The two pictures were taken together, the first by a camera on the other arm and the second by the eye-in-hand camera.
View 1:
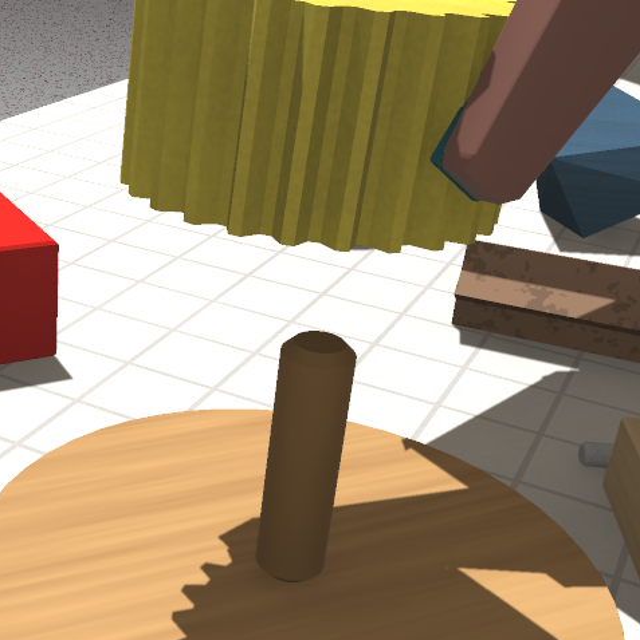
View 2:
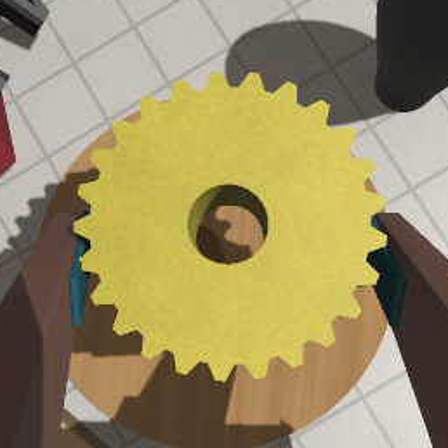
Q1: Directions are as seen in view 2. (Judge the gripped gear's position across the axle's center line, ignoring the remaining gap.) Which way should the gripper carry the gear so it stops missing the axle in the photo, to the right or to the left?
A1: It should carry it to the left.
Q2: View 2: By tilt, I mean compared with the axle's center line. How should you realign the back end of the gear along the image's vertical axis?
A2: Tilt it up
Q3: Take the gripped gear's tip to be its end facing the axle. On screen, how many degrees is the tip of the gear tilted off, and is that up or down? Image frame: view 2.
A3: 3.2°, up
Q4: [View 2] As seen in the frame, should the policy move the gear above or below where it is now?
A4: Above
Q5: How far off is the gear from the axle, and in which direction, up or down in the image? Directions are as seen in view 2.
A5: 0.8 mm down
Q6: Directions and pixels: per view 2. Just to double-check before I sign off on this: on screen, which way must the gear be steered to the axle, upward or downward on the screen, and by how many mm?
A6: Upward, 0.8 mm
